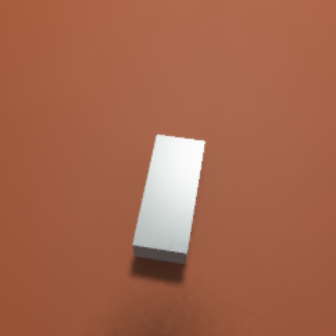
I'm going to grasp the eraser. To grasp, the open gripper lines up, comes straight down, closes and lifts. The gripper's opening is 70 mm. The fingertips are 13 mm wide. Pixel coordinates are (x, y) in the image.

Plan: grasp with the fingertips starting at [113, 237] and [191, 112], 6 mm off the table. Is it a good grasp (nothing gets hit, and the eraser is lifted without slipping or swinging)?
No.
